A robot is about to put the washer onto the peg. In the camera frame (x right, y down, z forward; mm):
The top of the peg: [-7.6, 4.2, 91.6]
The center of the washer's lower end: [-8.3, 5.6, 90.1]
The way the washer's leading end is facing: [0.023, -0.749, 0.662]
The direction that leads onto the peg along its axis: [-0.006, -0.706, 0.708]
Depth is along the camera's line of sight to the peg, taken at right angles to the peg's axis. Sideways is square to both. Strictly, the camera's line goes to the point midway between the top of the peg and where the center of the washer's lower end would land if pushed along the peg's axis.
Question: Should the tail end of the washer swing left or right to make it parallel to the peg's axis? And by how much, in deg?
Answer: Right, 1.2°
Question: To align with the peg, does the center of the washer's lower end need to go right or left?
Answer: Right
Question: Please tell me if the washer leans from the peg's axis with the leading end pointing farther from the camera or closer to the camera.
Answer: Closer
